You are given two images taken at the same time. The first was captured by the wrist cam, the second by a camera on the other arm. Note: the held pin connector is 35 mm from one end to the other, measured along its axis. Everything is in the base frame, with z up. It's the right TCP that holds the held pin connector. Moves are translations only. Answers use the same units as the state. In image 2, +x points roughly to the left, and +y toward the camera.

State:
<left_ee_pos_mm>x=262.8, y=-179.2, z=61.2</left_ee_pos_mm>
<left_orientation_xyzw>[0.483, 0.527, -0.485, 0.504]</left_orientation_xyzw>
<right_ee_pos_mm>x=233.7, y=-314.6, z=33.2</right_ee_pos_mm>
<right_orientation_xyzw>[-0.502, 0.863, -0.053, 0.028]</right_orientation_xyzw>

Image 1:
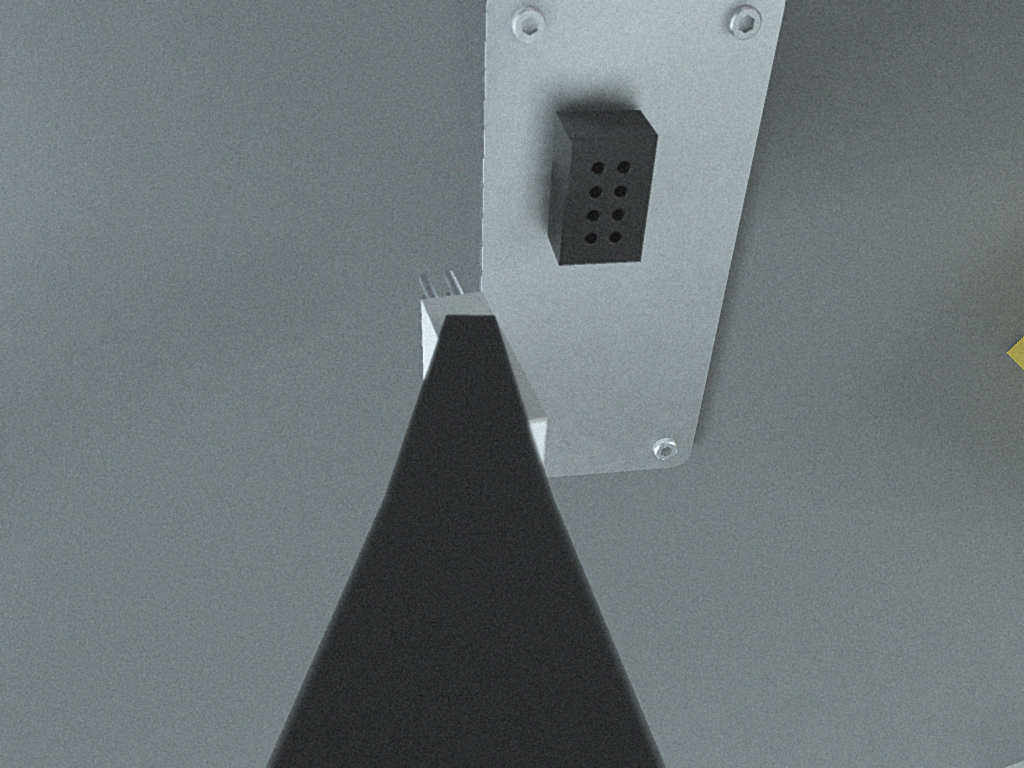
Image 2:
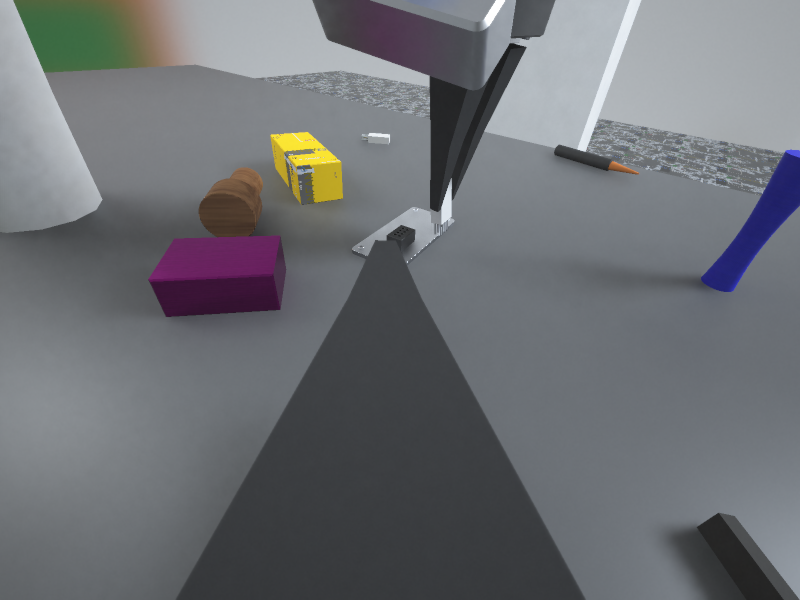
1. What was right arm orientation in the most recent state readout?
[-0.502, 0.863, -0.053, 0.028]
